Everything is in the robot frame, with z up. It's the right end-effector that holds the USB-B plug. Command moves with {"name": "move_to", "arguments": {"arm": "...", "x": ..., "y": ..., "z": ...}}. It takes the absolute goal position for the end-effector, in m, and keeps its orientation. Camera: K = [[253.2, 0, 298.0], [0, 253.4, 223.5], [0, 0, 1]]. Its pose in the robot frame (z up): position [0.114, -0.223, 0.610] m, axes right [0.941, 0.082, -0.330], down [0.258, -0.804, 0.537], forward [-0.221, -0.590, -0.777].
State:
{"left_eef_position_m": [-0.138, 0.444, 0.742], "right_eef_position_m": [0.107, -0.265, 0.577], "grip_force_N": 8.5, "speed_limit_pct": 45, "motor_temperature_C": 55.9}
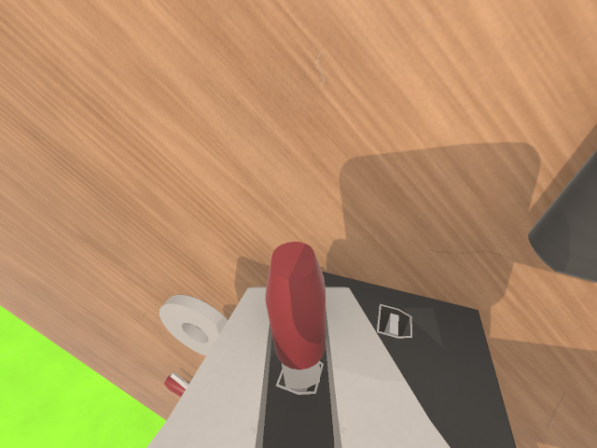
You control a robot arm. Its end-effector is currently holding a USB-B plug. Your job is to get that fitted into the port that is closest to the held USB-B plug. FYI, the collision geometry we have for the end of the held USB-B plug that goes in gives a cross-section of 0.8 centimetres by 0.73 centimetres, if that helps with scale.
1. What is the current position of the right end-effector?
[0.107, -0.265, 0.577]
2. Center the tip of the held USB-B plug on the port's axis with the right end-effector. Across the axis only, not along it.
{"name": "move_to", "arguments": {"arm": "right", "x": 0.107, "y": -0.265, "z": 0.577}}
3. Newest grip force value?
8.5 N
